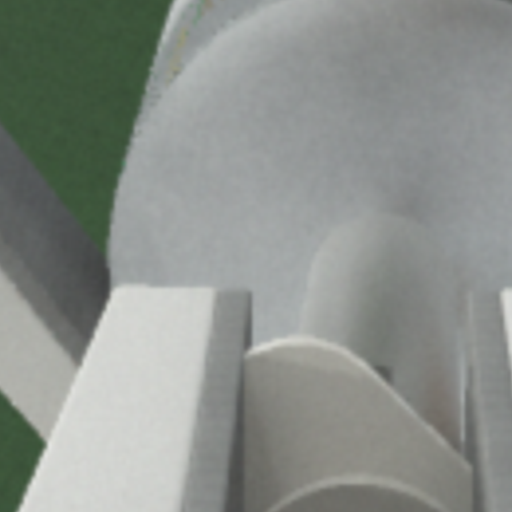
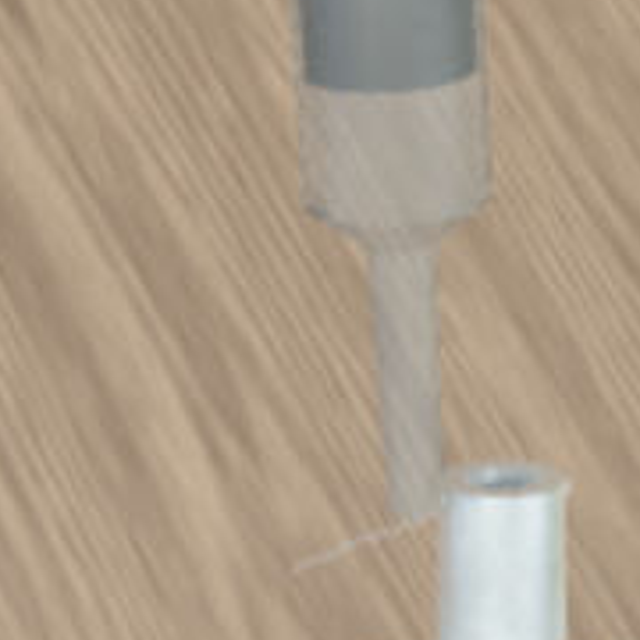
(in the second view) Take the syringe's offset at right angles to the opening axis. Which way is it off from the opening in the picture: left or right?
Left
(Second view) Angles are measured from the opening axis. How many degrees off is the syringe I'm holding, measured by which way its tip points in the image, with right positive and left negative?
3.4°
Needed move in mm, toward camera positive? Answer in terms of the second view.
-9 mm
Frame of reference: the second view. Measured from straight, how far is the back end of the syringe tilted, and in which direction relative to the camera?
6.5°, toward the camera
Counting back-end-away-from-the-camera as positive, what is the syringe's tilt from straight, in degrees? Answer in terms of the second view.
-6.5 degrees
